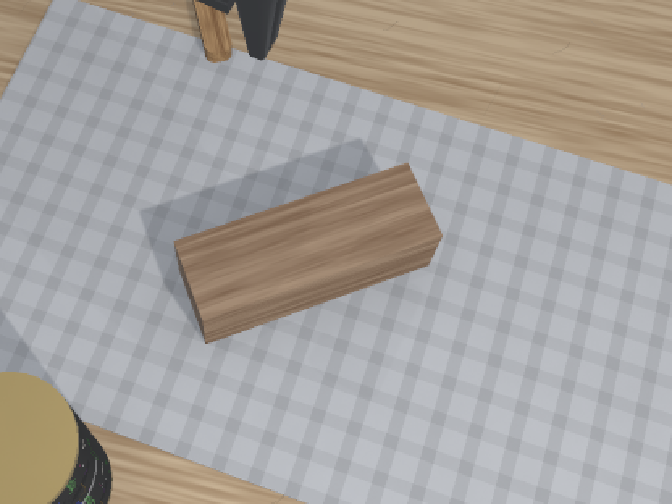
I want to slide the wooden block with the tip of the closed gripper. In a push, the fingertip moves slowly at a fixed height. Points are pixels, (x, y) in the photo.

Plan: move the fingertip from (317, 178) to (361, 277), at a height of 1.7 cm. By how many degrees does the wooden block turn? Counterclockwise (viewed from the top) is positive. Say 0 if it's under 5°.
-41

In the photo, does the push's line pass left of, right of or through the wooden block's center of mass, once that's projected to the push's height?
Right of it

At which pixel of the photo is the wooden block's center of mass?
(306, 253)

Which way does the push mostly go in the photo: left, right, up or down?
down
